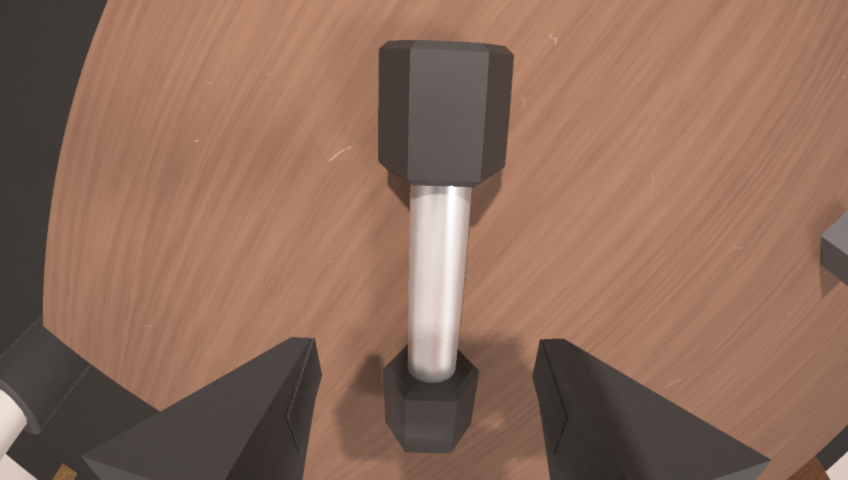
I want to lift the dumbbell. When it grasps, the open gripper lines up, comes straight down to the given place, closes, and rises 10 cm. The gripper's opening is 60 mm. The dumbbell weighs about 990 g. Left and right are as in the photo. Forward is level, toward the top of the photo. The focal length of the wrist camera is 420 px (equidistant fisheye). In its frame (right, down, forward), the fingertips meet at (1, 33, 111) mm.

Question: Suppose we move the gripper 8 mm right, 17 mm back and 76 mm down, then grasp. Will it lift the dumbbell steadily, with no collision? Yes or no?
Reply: Yes
